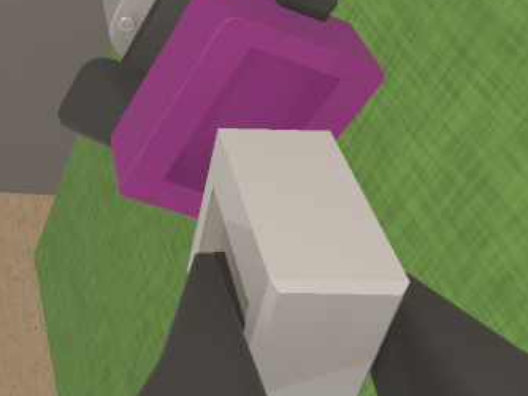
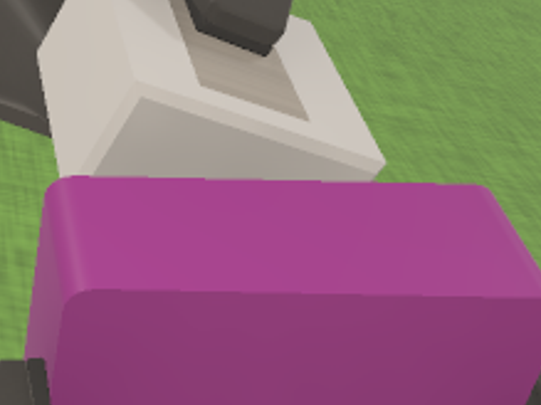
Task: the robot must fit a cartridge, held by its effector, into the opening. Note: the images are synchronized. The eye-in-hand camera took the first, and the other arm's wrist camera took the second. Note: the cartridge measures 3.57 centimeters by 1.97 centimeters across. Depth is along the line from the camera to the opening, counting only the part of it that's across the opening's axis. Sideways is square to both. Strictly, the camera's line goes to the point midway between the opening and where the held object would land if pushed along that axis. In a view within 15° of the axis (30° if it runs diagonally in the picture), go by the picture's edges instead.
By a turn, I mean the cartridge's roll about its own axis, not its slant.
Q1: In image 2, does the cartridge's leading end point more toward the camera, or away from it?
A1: toward
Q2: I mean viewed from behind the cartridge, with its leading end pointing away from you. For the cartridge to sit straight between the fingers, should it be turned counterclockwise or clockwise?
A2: counterclockwise
